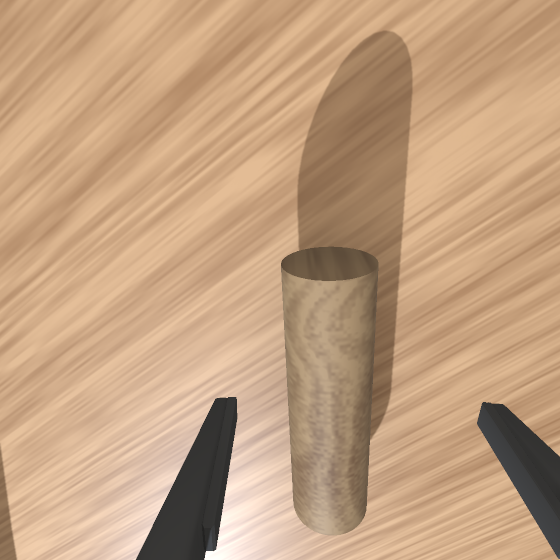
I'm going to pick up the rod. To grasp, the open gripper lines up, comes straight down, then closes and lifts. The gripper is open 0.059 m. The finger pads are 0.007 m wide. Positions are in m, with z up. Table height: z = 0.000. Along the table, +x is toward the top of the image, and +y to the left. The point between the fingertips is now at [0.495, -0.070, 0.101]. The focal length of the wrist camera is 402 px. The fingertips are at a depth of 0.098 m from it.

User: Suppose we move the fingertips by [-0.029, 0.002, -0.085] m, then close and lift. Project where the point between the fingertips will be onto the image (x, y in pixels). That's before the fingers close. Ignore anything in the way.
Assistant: [318, 333]

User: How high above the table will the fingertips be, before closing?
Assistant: 0.016 m

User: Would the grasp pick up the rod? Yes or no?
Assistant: Yes
